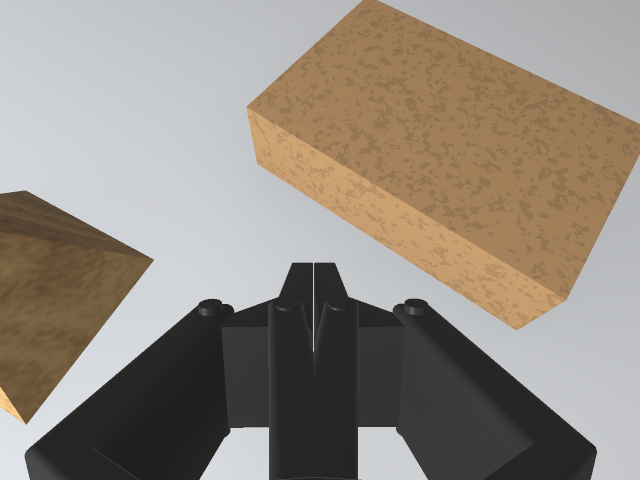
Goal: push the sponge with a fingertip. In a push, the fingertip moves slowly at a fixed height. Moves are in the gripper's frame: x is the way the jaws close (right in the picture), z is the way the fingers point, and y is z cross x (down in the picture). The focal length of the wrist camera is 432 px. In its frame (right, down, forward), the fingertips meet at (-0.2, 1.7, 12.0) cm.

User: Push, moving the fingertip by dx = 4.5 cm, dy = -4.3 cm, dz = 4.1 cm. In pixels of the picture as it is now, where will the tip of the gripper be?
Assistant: (444, 134)

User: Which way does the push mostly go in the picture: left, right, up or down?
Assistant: up

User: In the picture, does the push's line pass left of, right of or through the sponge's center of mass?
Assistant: Through it

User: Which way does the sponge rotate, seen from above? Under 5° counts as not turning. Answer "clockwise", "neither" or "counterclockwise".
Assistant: neither

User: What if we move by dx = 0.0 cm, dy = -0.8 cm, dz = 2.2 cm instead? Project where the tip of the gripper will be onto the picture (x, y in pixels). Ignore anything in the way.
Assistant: (313, 250)

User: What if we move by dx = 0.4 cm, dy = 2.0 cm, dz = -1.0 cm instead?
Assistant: (326, 384)
